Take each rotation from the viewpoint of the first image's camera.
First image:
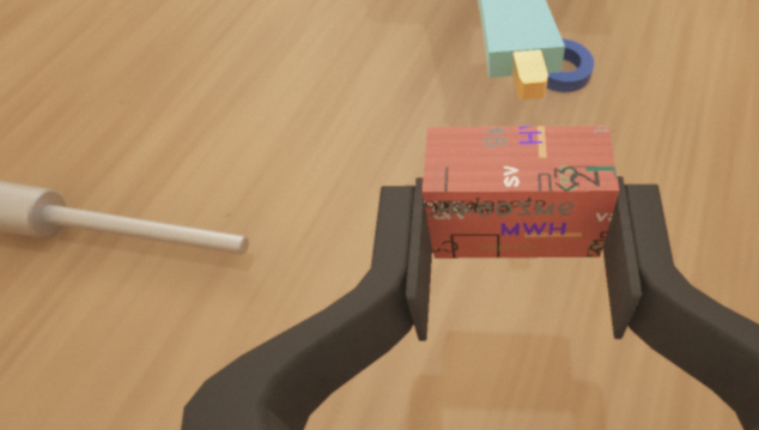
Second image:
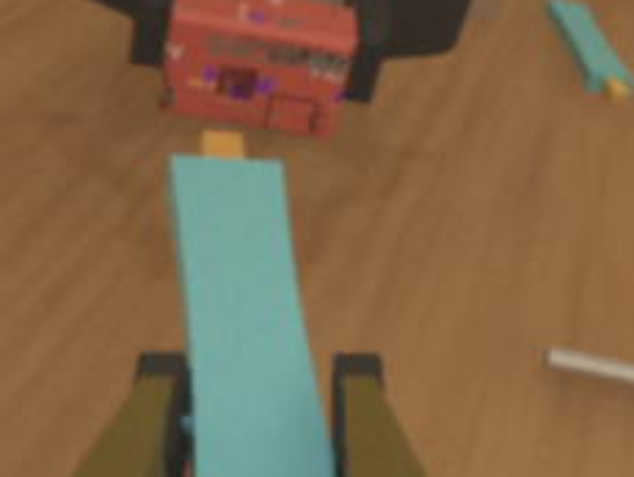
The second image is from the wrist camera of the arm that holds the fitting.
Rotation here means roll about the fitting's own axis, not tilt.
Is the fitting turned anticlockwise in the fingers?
Yes
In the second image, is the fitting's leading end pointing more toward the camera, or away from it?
Away
